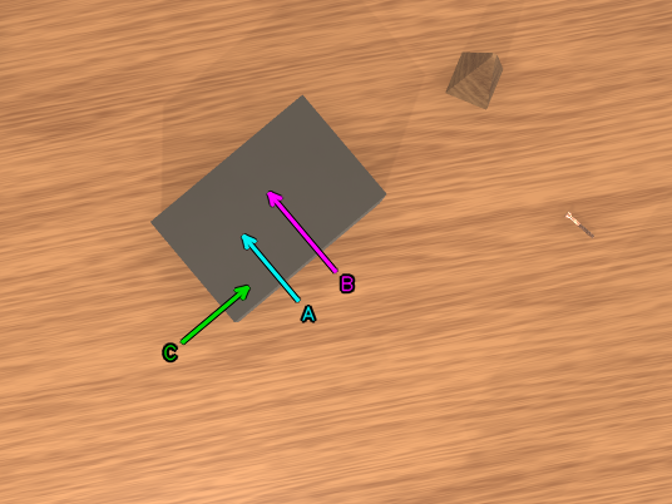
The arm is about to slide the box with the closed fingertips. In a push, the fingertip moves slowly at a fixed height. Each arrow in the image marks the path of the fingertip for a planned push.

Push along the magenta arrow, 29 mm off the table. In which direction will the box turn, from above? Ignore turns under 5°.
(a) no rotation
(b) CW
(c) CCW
c
